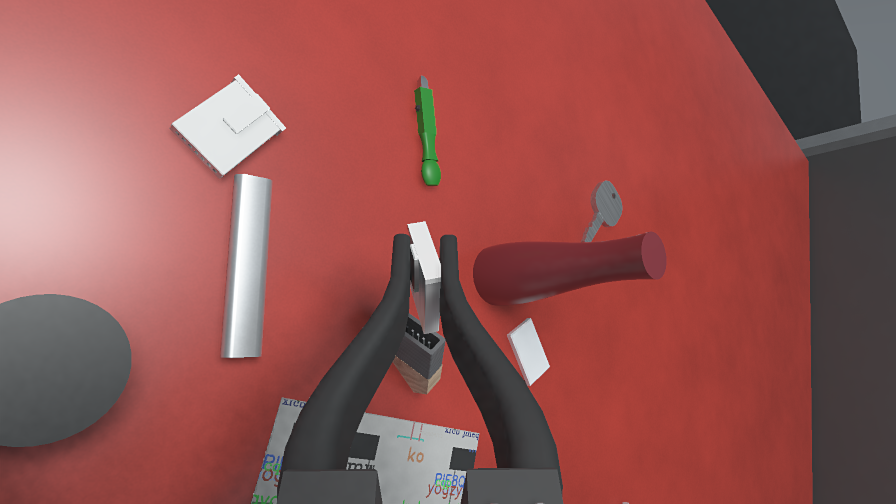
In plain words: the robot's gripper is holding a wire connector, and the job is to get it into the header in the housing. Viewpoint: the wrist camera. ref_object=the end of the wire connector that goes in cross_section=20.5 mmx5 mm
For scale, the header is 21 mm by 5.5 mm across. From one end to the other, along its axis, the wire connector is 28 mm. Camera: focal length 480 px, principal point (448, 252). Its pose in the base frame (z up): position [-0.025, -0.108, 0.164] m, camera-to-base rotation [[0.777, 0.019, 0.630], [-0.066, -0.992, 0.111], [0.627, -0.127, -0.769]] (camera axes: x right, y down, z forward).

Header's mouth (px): (412, 328)
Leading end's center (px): (423, 307)
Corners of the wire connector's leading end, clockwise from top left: (409, 284), (423, 282), (439, 331), (423, 334)
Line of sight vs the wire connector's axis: 36 degrees
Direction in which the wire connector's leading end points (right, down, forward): [-0.05, 0.67, 0.74]
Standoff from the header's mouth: 16.2 mm
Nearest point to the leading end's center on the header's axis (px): (414, 301)
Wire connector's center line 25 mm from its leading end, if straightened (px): (428, 256)
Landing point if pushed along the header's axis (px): (421, 334)
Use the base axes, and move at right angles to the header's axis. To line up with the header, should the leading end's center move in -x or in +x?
-x
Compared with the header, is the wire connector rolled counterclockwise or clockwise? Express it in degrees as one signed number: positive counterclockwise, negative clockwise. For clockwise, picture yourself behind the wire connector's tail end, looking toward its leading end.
-37
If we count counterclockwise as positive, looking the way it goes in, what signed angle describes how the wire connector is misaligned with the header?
-37°
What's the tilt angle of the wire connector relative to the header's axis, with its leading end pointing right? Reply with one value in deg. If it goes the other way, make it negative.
+2
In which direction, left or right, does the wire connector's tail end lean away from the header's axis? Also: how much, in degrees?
Left, 2 degrees
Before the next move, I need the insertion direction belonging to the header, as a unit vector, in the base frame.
[0.40, -0.58, -0.71]
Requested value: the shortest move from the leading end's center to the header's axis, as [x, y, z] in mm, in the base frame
[-1.6, 2.2, -2.7]
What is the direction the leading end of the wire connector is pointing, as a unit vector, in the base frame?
[0.44, -0.58, -0.69]
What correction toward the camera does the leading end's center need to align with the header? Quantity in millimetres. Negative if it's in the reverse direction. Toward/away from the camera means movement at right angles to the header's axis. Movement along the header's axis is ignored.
-2.2
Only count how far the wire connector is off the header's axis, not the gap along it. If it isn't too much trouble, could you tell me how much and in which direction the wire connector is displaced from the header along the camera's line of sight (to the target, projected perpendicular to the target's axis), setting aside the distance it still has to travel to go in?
2.2 mm toward the camera
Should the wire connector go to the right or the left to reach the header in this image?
The left
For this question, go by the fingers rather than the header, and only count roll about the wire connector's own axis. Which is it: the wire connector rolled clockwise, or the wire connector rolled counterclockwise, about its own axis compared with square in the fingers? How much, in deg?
Counterclockwise, 15 degrees
